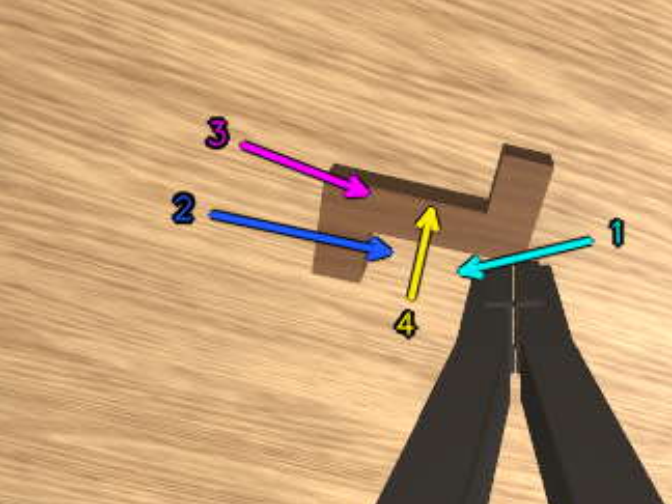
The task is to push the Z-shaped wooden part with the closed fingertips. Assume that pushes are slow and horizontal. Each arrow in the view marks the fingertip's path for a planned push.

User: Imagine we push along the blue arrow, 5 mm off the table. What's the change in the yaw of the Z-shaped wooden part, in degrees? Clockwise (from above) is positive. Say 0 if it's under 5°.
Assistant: -21
